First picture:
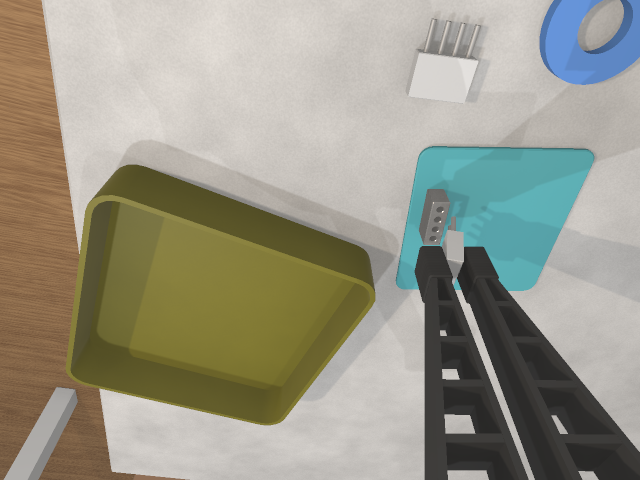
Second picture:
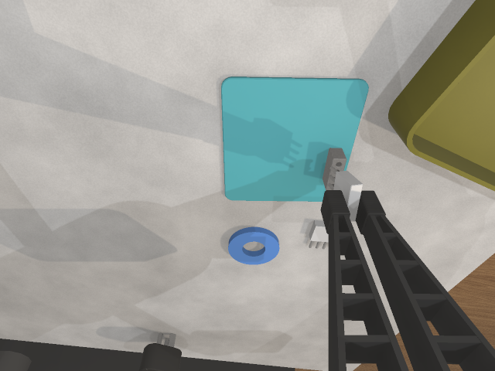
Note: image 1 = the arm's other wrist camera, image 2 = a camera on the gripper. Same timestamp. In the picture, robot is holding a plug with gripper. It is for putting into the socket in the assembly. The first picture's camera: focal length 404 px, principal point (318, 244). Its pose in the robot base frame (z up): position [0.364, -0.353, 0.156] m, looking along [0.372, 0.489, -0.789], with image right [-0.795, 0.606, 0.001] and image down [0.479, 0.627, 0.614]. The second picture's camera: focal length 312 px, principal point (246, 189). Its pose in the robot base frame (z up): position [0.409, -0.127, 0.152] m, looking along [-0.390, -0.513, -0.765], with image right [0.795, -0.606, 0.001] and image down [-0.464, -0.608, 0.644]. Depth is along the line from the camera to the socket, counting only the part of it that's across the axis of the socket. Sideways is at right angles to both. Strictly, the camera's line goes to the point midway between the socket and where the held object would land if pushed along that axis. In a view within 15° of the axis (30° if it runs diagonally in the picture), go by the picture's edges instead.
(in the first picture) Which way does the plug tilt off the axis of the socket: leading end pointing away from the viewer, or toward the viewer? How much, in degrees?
3.5 degrees toward

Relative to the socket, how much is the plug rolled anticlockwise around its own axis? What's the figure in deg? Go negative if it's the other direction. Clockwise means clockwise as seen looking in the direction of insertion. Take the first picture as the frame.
0.0

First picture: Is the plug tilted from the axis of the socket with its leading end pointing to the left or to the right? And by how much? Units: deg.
16.4 degrees right

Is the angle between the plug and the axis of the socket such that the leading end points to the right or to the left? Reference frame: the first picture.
Right

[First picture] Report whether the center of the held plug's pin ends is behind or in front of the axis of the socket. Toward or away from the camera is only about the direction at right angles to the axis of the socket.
Behind

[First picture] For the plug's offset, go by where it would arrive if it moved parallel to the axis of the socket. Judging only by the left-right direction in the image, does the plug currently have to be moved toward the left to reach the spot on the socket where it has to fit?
Yes
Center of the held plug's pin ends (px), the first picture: (449, 230)
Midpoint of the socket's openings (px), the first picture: (436, 224)
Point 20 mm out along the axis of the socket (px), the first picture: (448, 254)
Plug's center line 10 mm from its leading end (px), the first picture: (448, 248)
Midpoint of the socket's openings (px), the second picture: (336, 175)
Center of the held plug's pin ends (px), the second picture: (329, 180)
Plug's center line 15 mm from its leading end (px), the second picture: (343, 193)
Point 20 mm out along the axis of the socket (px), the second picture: (344, 199)
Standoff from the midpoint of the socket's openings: 4.3 mm
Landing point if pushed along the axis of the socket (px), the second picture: (328, 175)
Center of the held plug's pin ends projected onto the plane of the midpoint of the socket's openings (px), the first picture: (446, 224)

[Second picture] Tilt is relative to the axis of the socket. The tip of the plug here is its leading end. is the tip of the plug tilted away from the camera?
yes
